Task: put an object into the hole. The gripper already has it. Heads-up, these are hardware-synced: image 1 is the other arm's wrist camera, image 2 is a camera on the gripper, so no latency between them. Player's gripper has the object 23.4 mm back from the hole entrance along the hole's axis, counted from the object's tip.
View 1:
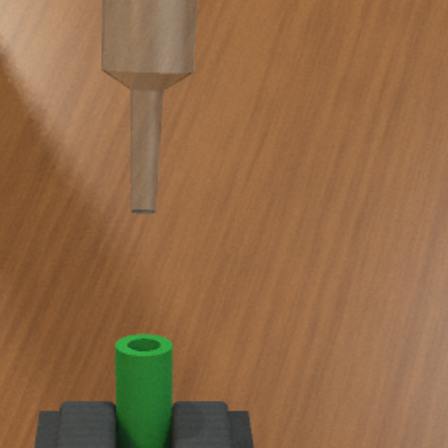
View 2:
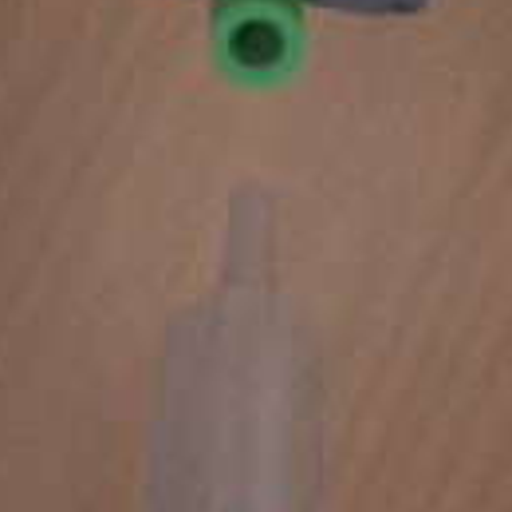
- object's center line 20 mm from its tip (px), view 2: [244, 328]
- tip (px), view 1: [143, 211]
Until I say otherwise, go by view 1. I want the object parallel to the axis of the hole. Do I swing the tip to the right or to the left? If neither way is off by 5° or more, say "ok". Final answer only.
ok
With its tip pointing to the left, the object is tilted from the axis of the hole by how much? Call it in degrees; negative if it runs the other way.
2
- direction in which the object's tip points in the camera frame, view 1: [-0.03, 0.96, 0.29]
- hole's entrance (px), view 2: [256, 44]
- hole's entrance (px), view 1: [144, 344]
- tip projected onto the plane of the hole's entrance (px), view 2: [250, 82]
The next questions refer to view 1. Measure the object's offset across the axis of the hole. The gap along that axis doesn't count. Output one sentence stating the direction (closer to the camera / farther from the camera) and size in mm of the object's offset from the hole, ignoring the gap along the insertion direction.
The object is 5 mm farther from the camera.
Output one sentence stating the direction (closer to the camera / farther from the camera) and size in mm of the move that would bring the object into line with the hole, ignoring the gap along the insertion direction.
Move it 5 mm closer to the camera.
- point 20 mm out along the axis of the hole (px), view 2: [259, 142]
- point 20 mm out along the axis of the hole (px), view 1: [144, 237]
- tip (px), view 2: [252, 200]
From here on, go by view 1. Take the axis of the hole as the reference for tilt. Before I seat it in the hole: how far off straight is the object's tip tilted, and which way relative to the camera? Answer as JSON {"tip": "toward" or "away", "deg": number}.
{"tip": "toward", "deg": 5}
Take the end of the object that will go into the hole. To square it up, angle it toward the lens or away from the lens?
Away from the lens
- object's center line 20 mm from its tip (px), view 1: [146, 93]
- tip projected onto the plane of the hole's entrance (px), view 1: [143, 335]
